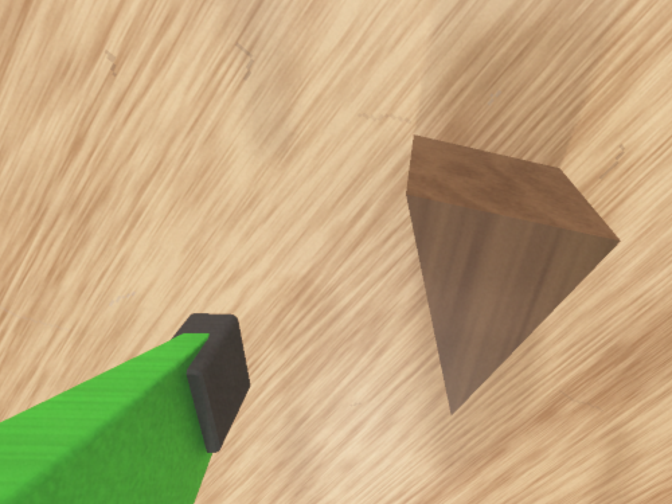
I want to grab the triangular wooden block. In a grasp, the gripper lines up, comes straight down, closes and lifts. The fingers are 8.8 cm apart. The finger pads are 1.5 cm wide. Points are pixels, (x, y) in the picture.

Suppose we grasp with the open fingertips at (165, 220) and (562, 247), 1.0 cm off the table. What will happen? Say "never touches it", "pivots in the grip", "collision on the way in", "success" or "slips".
success
